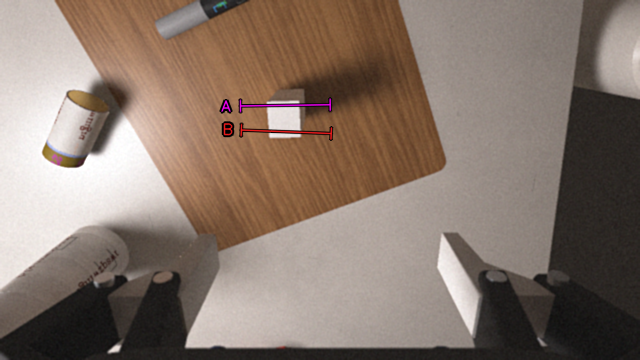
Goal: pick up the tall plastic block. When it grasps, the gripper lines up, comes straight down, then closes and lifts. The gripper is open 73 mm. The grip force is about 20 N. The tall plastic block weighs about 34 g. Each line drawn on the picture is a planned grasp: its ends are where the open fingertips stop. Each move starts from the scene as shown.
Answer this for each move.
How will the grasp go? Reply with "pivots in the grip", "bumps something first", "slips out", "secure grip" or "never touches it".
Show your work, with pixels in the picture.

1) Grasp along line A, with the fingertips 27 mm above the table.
Open fingertips: (240, 105) and (330, 104)
Way in: clear.
The fingers overlap it by 36 mm from their tips.
Width at the pads: 24 mm
Once gripped, the pads press on it about 5° from head-on.
Weight: about 34 g
Center of mass: (288, 111), 4 mm horizontally from the middle of where it's gripped
The pads can hold that.
Answer: secure grip

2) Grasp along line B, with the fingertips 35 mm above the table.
Open fingertips: (241, 130) and (331, 133)
Way in: clear.
The fingers overlap it by 28 mm from their tips.
Width at the pads: 22 mm
Once gripped, the pads press on it head-on.
Weight: about 34 g
Center of mass: (288, 111), 12 mm horizontally from the middle of where it's gripped
The pads can hold that.
Answer: secure grip
